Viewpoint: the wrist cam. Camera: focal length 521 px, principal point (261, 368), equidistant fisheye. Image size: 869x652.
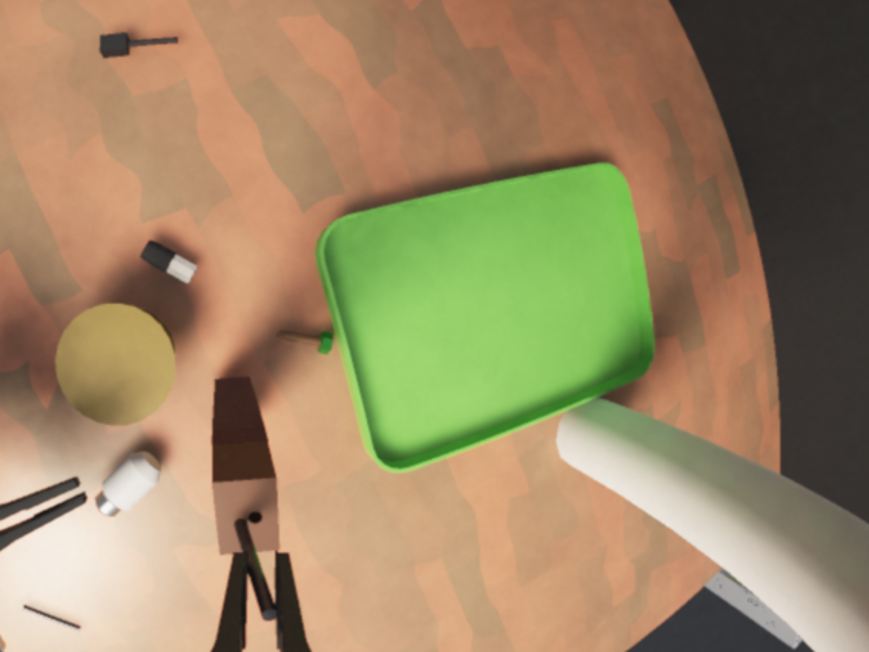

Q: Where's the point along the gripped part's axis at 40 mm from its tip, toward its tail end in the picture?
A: (264, 598)
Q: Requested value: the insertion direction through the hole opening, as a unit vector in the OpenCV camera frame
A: [-0.08, -0.27, 0.96]
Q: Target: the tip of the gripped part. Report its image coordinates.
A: (240, 523)
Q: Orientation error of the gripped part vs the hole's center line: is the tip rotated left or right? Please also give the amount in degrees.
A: Left, 7 deg
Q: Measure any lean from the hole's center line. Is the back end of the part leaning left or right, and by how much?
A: Right, 7°
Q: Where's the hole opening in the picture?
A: (255, 517)
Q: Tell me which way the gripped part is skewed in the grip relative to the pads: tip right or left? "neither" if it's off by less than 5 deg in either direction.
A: Left
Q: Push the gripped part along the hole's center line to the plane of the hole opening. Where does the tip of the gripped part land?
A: (240, 521)
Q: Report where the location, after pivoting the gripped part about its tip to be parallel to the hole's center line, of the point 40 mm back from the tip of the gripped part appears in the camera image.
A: (247, 599)
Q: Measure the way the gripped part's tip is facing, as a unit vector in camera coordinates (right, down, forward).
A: [-0.20, -0.27, 0.94]
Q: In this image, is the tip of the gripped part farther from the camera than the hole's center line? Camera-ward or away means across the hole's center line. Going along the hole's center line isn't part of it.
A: Yes
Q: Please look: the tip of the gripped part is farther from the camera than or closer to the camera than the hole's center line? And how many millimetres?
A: Farther, 1.1 mm
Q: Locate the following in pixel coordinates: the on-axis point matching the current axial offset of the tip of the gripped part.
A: (255, 519)
